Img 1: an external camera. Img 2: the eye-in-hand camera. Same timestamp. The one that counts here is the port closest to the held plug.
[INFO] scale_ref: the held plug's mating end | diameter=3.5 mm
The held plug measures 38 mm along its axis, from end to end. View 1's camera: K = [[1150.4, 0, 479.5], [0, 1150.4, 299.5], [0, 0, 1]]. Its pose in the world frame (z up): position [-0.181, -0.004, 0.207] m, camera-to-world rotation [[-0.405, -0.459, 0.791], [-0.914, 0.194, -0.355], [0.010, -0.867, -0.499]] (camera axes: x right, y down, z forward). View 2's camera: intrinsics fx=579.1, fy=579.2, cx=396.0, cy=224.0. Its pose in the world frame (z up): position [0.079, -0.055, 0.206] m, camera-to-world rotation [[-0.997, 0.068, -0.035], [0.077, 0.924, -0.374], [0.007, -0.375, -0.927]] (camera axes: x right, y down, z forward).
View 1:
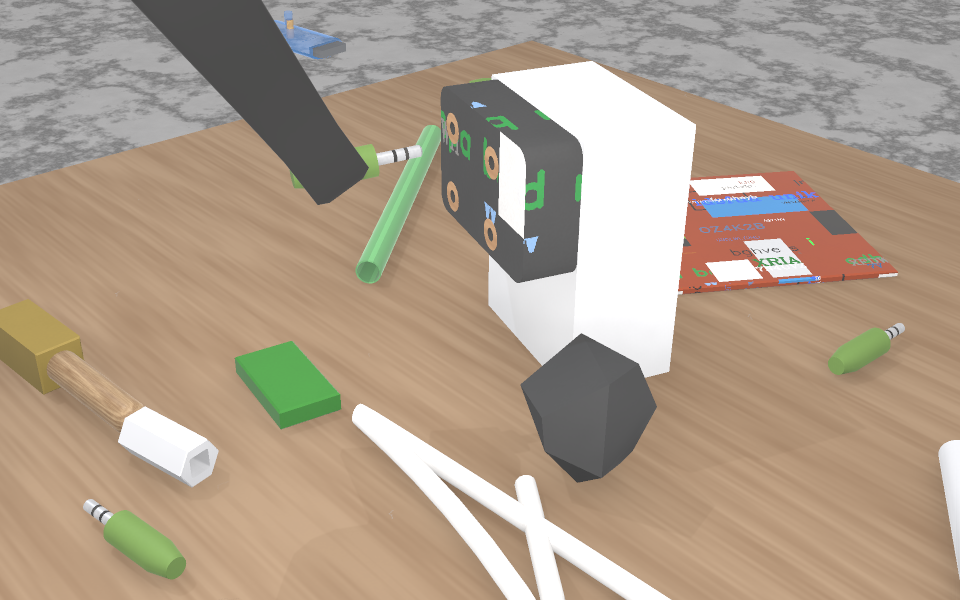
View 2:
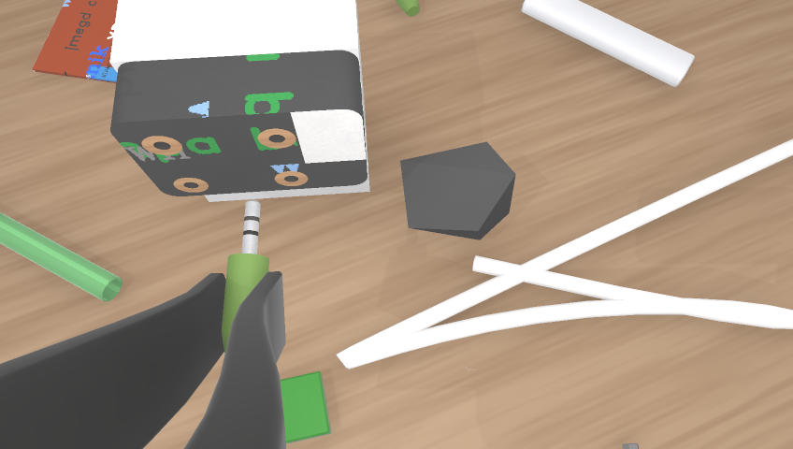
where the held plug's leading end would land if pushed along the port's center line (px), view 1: (485, 140)
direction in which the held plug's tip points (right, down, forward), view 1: [0.94, -0.23, 0.25]
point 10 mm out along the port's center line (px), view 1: (460, 168)
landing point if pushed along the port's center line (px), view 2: (254, 128)
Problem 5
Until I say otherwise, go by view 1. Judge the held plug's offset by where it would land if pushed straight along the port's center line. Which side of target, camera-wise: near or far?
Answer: Far.
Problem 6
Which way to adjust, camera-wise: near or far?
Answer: Near.
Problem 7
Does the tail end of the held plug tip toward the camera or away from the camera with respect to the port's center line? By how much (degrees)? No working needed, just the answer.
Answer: away, 6 degrees
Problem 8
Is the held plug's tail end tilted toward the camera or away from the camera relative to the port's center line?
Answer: away
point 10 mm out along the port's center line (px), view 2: (276, 172)
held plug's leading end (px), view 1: (421, 150)
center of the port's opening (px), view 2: (277, 138)
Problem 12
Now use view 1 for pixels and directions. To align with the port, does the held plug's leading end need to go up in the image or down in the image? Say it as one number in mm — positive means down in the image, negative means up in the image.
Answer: 6.8
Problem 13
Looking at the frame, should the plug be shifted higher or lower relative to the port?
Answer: Lower
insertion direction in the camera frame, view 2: [-0.07, -0.92, 0.37]
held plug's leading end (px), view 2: (253, 201)
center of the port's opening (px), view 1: (491, 163)
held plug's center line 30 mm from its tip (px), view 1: (319, 171)
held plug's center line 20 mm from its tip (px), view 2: (246, 283)
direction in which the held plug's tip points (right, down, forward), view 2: [0.00, -0.96, 0.29]
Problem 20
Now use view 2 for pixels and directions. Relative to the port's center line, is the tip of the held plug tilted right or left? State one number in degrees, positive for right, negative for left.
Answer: 3
